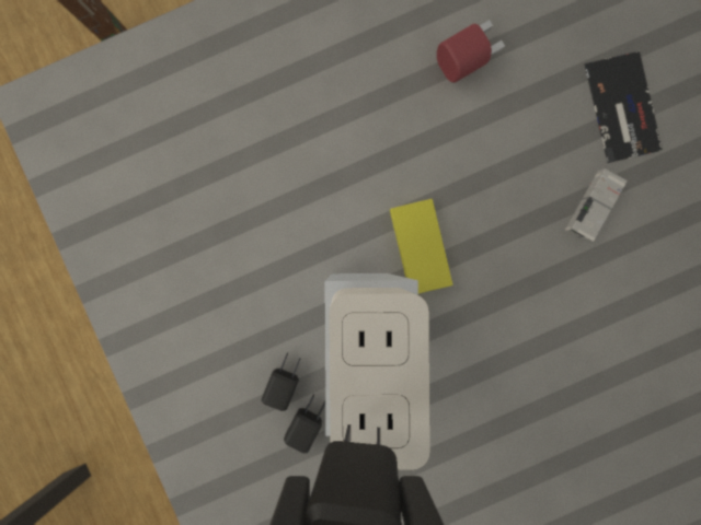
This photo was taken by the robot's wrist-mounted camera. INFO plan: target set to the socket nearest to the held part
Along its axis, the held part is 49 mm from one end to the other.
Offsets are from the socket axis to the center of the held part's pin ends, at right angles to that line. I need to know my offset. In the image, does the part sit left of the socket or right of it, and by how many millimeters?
Left of it, 6.1 mm
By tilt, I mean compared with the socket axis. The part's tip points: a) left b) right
b
